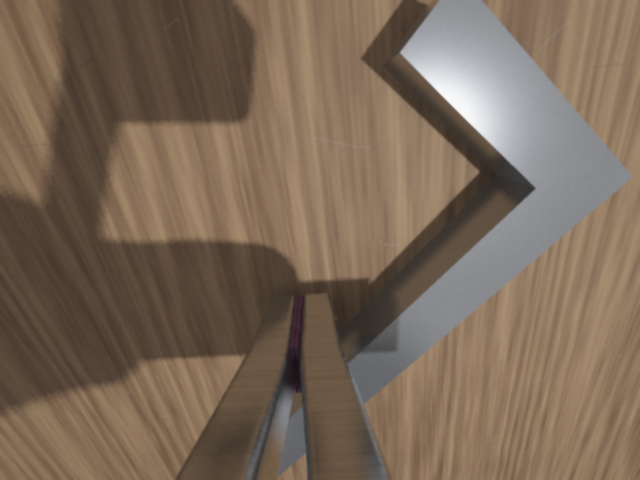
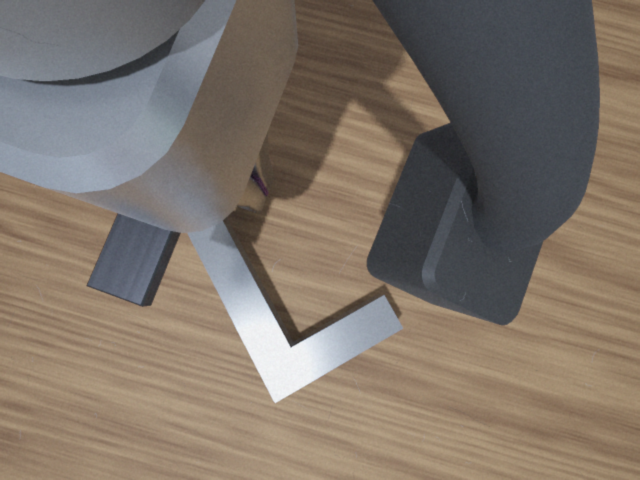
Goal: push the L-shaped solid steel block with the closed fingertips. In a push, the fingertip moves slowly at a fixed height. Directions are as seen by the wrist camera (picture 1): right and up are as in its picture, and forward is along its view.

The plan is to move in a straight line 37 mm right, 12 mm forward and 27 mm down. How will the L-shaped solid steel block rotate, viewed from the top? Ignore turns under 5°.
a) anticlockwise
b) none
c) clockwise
a

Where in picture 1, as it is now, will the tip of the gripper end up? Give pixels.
(393, 374)

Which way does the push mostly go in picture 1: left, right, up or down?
right

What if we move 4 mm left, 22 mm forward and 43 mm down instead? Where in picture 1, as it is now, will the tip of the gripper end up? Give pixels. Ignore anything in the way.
(295, 400)

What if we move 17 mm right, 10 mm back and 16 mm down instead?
(349, 372)
